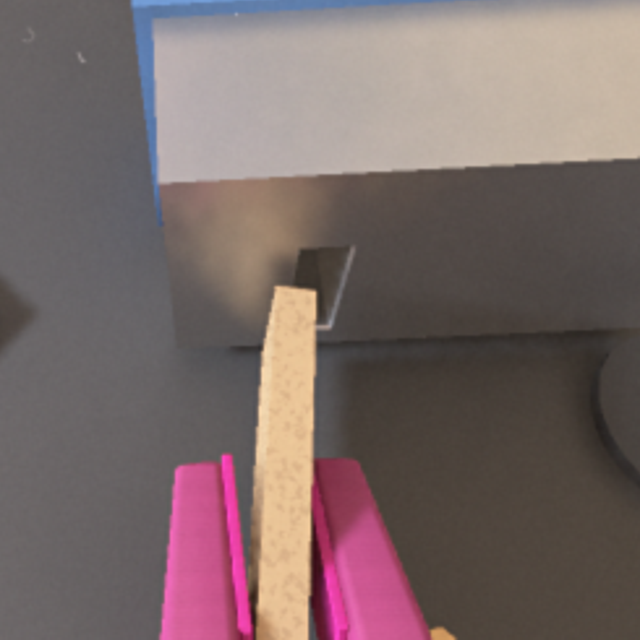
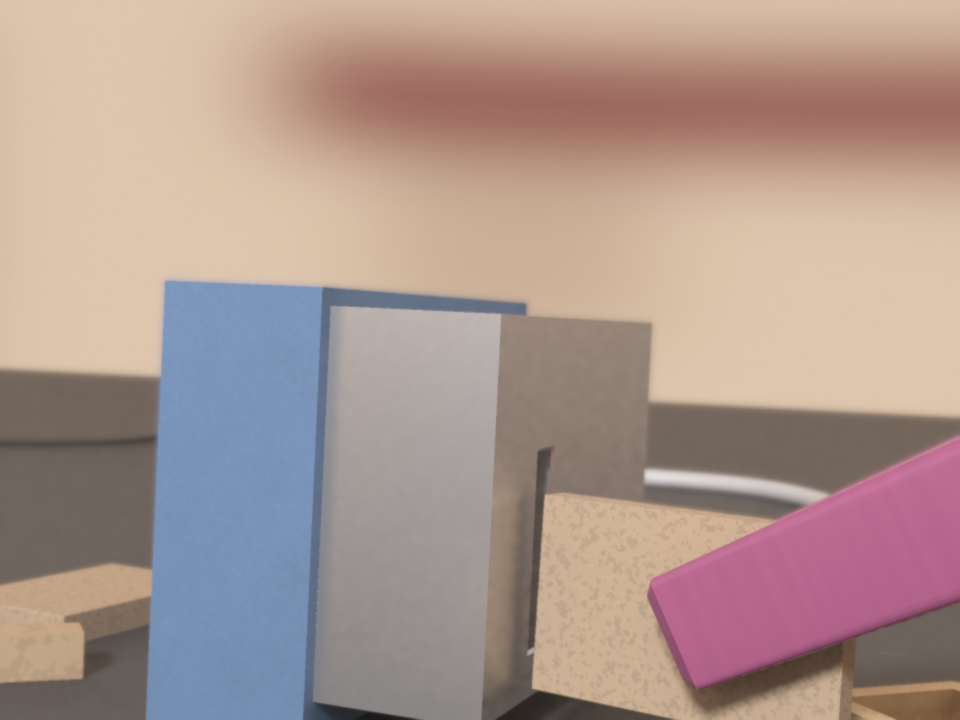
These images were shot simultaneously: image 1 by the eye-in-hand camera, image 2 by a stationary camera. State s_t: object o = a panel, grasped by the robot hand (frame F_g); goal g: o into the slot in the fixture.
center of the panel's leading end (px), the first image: [287, 323]
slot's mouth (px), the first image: [316, 292]
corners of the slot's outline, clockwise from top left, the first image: [300, 250], [352, 247], [328, 327], [285, 329]
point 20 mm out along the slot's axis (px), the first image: [341, 442]
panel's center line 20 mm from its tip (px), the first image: [279, 473]
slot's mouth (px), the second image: [541, 549]
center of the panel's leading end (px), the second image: [546, 589]
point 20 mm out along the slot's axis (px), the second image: [673, 563]
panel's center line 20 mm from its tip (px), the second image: [673, 611]
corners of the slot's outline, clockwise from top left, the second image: [538, 451], [554, 448], [544, 643], [528, 652]
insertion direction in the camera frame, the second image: [-0.93, -0.06, 0.37]
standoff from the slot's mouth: 3 mm
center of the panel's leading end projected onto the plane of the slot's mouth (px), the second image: [530, 587]
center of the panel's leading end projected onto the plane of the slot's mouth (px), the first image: [284, 306]

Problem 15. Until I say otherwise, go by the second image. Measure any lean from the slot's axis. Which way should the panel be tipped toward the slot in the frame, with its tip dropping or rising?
dropping

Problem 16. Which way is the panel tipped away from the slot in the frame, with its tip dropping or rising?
rising

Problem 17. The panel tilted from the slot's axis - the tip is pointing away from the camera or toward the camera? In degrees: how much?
10.4° away

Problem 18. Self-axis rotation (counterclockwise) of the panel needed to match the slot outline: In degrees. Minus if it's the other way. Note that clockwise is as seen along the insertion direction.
1.3

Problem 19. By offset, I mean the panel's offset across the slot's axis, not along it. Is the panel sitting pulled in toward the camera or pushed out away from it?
Pulled in toward the camera, 3 mm.

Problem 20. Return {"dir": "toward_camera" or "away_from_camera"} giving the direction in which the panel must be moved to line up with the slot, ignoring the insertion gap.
{"dir": "away_from_camera"}

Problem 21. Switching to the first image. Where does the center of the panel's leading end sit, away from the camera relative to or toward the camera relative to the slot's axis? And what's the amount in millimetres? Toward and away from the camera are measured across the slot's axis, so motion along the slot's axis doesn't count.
4 mm away

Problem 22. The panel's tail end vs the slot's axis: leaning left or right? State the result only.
left
